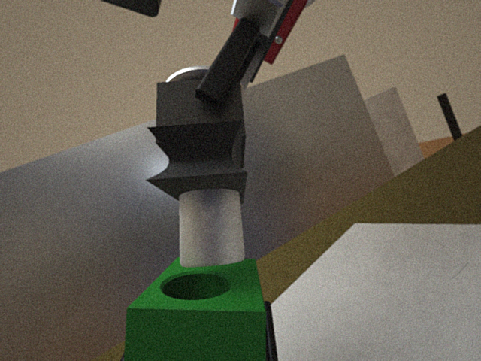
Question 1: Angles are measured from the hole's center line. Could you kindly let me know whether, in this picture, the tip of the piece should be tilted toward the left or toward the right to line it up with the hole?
The tip should be tilted toward the left.
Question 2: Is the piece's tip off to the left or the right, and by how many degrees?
The right, 4°
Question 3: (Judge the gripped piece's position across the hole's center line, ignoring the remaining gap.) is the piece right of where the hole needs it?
yes
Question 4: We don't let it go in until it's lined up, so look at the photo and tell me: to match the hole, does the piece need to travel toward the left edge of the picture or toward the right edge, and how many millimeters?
Toward the left edge, 5.4 mm
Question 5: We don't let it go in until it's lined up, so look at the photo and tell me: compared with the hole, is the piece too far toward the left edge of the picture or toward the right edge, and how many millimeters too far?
Toward the right edge, 5.4 mm
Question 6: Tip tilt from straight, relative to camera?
12° toward the camera.
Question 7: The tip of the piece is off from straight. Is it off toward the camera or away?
toward
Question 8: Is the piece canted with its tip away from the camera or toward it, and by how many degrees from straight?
Tip toward the camera, 12°
